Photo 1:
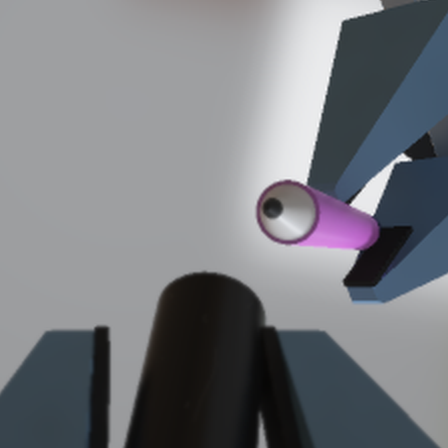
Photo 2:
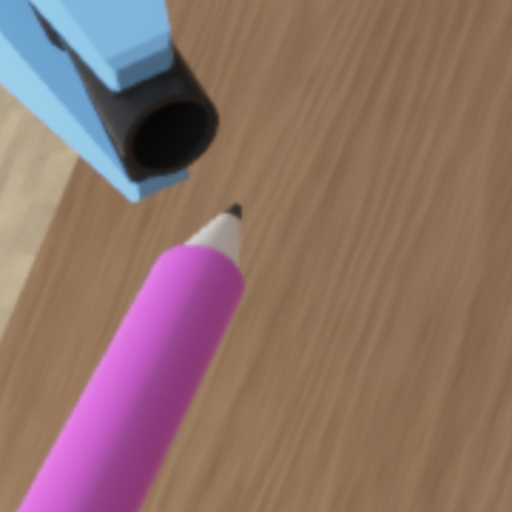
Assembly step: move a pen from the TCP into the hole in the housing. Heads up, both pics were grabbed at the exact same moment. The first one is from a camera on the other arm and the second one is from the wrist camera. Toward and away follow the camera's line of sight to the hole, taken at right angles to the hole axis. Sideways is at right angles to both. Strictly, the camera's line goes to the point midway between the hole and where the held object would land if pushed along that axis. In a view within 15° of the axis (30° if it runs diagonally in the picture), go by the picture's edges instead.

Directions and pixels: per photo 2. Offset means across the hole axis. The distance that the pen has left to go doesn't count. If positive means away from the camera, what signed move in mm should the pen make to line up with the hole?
+5 mm
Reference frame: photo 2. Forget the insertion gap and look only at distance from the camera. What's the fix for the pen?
Move it away from the camera.
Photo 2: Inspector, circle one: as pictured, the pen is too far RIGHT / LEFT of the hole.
Right
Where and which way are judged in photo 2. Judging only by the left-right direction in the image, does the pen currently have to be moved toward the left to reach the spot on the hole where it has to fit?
Yes
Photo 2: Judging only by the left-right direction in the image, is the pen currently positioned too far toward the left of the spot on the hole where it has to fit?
No
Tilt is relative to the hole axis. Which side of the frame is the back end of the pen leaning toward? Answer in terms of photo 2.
Left
